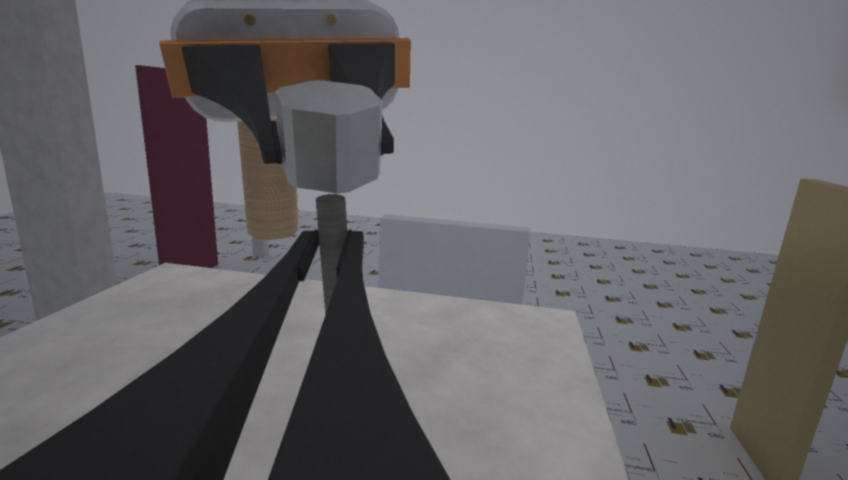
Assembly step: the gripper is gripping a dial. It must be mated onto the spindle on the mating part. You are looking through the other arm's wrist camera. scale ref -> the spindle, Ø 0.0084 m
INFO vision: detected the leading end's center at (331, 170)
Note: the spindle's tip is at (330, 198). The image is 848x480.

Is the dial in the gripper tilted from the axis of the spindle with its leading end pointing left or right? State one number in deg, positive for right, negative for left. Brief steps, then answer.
Leading end at (331, 170)
20 mm back along its center line: (329, 99)
If it were straight, that would be at (325, 96)
The difference has a component of 3.1 px right
At about 3.96 px/mm, that's 3.1 / 3.96 = 0.8 mm
Its tail end leans asin(0.8 / 20) = 2° that way, so its leading end points left
Answer: -2
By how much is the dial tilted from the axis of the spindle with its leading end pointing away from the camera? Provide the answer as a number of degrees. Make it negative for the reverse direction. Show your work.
If it were straight, the dial would be seen about 73° from end-on
It's seen about 64° from end-on
Its tail end leans 73 - 64 = 9° closer to the camera, so its leading end points farther from the camera
Answer: 9
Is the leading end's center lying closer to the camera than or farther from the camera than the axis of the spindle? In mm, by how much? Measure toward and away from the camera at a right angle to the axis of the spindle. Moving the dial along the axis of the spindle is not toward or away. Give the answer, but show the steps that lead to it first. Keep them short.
Leading end at (331, 170), spindle at (330, 198)
Gap along the axis ≈ 7.8 mm
Pushed straight on, it lands at (332, 197)
Its miss has a component of 1.7 px farther from the camera
Scale that way ≈ 1.21 px/mm
Offset = 1.7 / 1.21 = 1.4 mm
Answer: farther, 1.4 mm
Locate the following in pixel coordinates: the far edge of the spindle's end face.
(330, 194)
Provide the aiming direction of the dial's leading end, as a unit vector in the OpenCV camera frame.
[-0.09, 0.82, 0.56]
